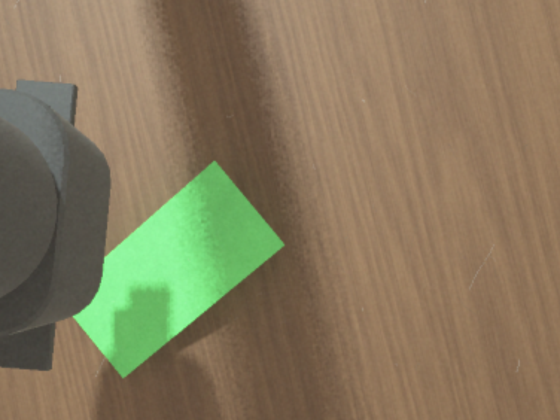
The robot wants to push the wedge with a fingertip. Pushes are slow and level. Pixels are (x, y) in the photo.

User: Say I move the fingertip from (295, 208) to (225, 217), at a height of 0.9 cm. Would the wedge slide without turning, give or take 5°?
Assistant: No
